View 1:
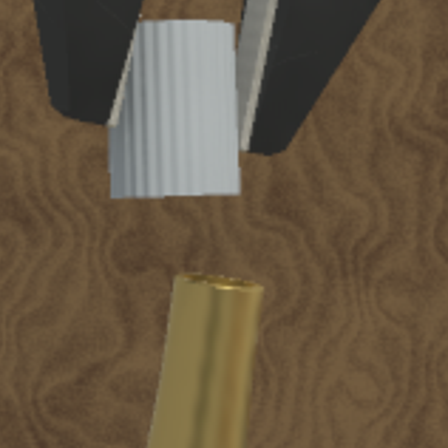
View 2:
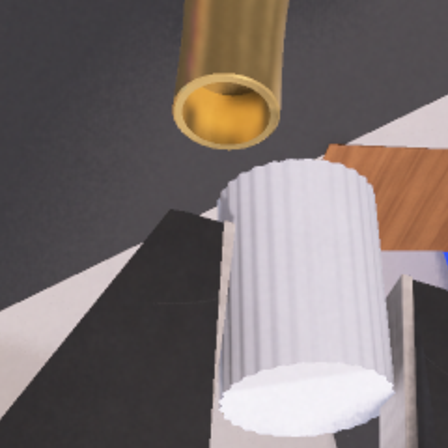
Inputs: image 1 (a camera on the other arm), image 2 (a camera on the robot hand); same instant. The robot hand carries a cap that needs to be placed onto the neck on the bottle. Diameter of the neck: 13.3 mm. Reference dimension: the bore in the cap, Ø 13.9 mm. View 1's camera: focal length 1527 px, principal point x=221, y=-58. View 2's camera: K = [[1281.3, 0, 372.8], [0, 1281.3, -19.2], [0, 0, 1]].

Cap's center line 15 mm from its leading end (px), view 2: x=303, y=319
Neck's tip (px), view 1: x=219, y=280
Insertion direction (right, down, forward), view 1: [-0.13, 0.98, -0.11]
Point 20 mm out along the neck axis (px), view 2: x=214, y=241
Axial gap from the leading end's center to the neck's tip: 0.0116 m
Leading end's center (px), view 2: x=296, y=202
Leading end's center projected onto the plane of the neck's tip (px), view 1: x=164, y=276
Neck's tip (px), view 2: x=226, y=114

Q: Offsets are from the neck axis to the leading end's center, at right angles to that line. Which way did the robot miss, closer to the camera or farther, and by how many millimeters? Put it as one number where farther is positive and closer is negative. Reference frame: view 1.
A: -5.0 mm
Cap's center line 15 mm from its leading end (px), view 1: x=172, y=91
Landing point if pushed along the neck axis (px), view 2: x=298, y=132
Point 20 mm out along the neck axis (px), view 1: x=237, y=144
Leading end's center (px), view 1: x=175, y=195

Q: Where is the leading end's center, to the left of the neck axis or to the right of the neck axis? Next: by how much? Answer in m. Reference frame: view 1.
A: 0.0081 m left

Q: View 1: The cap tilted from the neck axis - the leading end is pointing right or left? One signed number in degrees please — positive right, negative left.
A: 10

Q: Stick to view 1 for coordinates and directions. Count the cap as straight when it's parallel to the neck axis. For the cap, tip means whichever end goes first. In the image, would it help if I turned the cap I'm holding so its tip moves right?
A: No

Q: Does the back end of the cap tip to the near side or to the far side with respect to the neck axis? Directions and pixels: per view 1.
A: Far side

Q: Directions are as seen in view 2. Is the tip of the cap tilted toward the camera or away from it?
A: toward

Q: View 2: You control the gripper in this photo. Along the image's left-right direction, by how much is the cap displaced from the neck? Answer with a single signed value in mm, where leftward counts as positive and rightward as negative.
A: -9.1 mm

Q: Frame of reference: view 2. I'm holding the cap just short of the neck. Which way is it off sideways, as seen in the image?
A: Right.
